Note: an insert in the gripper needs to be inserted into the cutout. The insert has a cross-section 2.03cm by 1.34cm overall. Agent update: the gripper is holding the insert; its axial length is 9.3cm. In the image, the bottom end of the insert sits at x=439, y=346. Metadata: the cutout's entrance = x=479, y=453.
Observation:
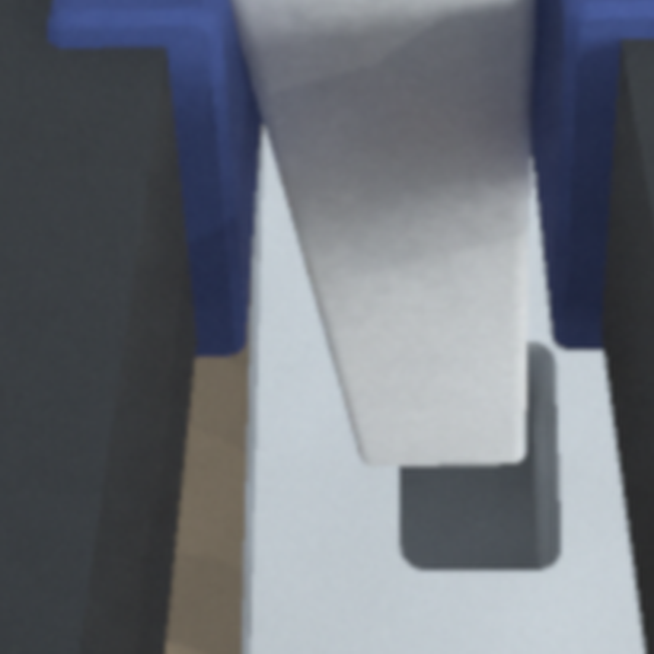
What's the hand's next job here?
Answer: Swing the insert's top 3 degrees right and 4 degrees down in the image, pivoting on its lower end. Move the insert 4.7 mm right and 2.1 mm down in the image. Then push it straight in.
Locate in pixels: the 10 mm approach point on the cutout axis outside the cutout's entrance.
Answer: x=482, y=435
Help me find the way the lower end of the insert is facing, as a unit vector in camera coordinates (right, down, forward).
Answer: [0.06, 0.44, 0.90]
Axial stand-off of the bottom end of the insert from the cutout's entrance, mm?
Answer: Can't tell exactly when looking along the axis: about 23 to 44 mm. A look from the side would settle it.
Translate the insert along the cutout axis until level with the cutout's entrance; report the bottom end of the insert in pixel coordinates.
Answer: x=432, y=432
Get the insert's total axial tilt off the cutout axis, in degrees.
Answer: 5
